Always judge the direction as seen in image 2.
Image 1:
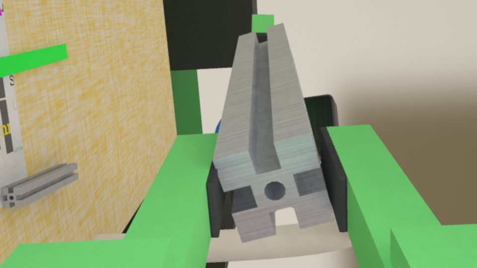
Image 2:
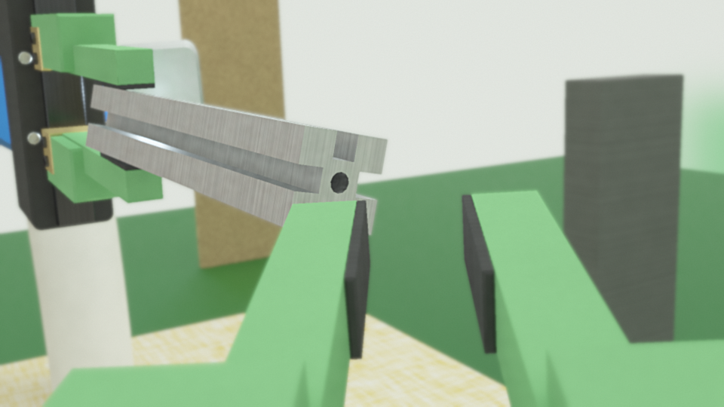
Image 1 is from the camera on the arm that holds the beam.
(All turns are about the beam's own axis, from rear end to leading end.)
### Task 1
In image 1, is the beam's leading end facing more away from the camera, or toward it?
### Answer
away

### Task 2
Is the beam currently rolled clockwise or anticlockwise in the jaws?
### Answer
clockwise

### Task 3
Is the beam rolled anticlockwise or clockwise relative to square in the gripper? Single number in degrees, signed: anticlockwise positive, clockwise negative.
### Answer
-13
